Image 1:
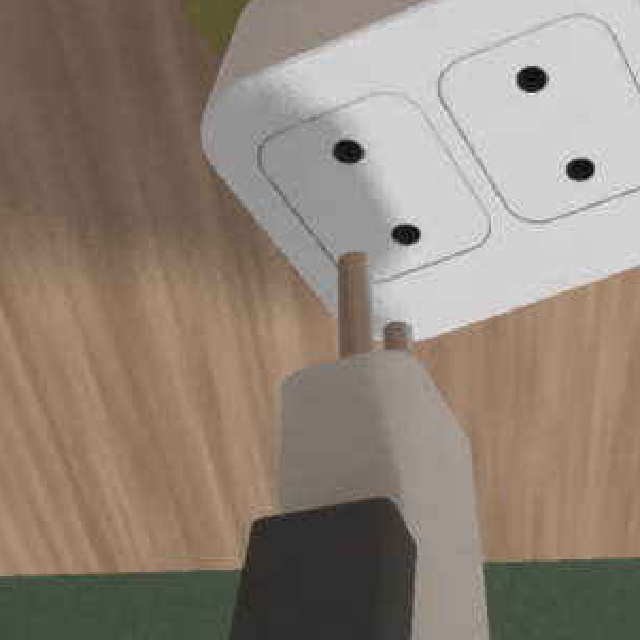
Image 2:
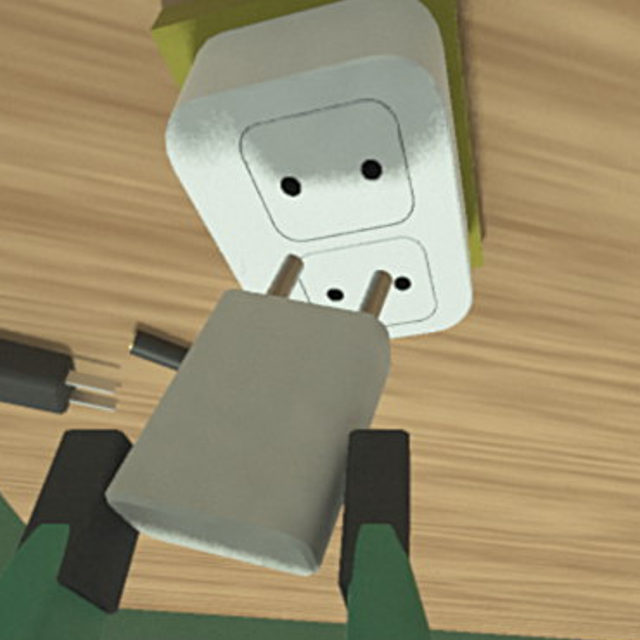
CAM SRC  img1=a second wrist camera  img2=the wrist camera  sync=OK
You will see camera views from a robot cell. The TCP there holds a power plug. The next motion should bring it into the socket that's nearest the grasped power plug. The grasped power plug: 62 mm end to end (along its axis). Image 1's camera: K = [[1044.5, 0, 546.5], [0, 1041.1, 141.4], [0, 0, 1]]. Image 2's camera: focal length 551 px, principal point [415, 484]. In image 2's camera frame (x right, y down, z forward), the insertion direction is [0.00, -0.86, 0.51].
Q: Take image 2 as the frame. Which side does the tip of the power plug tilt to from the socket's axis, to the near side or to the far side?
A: near side
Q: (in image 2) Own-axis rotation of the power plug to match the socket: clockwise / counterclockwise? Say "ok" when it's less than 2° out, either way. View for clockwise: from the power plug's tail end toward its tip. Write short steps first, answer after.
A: Across its tip, its midline runs from [286, 259] to [393, 278]
Matched to the socket, that would run from [289, 268] to [391, 268]
So it's rolled about 12° clockwise
Answer: counterclockwise
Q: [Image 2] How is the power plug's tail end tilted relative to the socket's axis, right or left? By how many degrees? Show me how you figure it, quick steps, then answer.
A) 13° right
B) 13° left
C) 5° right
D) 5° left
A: Tip at [339, 268]
50 mm back along its center line: [243, 474]
If it were straight, that would be at [316, 476]
The difference has a component of 74.2 px left
At about 6.37 px/mm, that's 74.2 / 6.37 = 11.6 mm
Its tail end leans asin(11.6 / 50) = 13° that way, so its tip points right
Answer: B
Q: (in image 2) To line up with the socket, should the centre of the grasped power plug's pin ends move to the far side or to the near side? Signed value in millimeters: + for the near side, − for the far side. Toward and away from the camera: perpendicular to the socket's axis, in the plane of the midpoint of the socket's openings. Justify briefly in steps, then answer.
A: Image 2: tip at [339, 268], socket at [330, 178]
Image 1: tip at [377, 294], socket at [378, 194]
Let g be the gap along the axis, d the offset away from image 2's camera, and s the offset to the right in image 2
s ≈ 4.0 mm
In image 2 it looks 15.7 mm out along the axis: 0.52 g + 0.86 d - 0.02 s = 15.7
In image 1 it looks 13.7 mm out along the axis: 0.64 g - 0.13 d - 0.76 s = 13.7
Solving: g = 26.6 mm, d = 2.3 mm
Answer: 2.3
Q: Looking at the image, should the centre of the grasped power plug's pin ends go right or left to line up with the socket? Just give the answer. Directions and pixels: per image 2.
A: left
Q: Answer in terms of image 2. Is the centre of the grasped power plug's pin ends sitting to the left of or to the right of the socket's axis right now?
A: right
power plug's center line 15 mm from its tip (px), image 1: [381, 392]
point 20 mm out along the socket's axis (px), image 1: [366, 281]
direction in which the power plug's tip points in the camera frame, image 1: [-0.14, -0.76, 0.64]
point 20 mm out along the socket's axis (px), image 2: [323, 234]
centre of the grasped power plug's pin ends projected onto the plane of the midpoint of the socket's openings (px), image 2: [347, 192]
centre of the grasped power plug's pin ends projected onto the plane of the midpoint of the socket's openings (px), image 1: [390, 174]
